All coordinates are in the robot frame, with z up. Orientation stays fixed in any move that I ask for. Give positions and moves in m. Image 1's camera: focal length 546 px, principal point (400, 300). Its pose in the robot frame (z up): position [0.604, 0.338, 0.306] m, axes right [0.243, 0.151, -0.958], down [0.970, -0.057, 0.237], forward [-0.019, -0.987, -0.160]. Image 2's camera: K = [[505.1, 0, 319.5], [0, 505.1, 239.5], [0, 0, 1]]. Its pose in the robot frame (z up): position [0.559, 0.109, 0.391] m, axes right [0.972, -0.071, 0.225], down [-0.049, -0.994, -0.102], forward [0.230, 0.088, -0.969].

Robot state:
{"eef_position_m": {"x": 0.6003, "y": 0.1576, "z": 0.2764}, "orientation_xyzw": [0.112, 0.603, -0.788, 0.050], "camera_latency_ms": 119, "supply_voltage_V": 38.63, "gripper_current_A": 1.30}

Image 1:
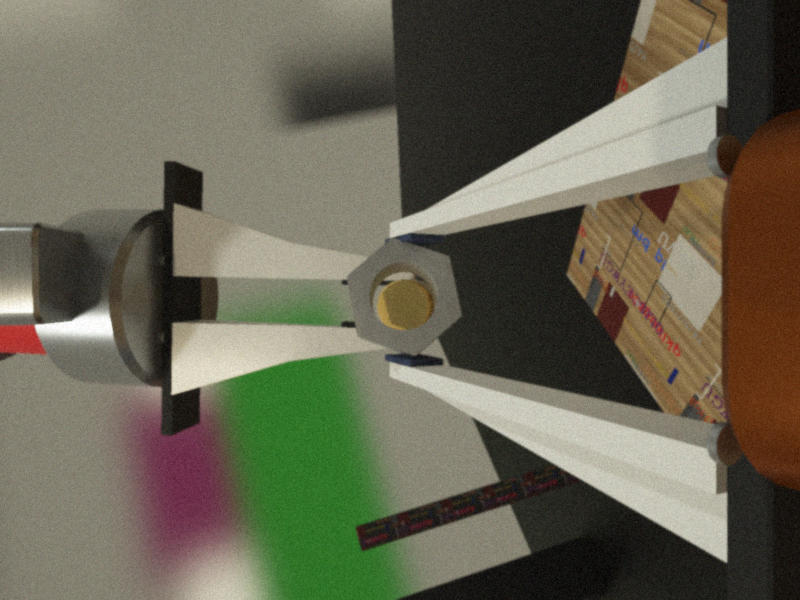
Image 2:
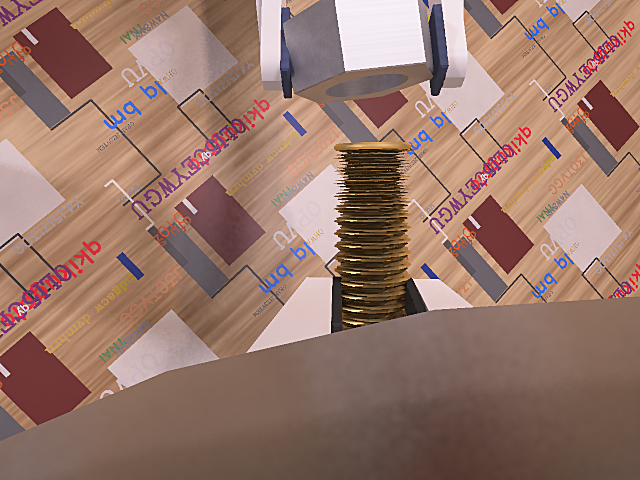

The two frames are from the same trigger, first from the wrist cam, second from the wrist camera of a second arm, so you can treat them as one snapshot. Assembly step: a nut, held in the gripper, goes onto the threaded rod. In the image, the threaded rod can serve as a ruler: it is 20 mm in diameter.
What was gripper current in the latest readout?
1.30 A
